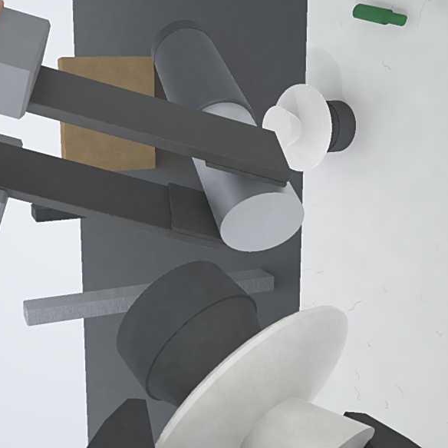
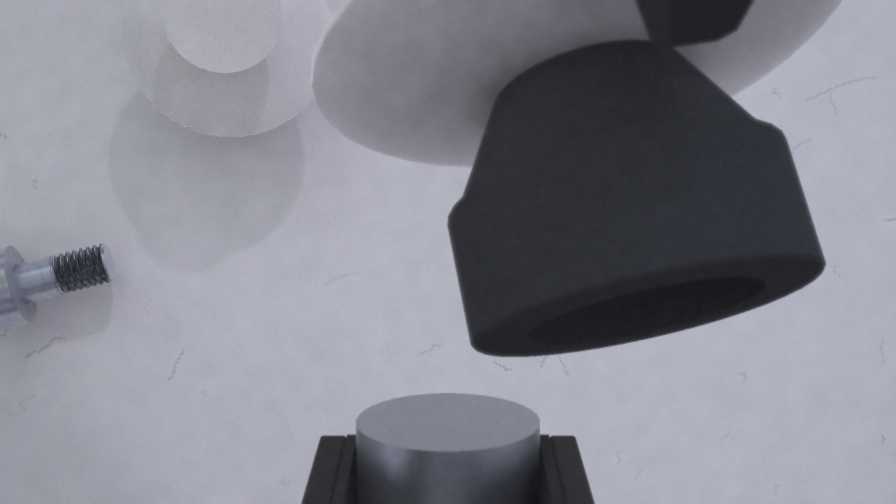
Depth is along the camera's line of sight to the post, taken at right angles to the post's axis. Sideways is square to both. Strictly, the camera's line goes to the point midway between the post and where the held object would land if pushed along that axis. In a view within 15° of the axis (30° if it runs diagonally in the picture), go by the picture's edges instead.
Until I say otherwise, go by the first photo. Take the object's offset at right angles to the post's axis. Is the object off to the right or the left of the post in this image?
The left

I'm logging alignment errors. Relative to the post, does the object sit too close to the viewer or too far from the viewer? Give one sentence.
It sits too far from the viewer.

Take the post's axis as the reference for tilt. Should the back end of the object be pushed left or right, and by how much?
Left, 26°

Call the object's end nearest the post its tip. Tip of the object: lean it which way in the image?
Right
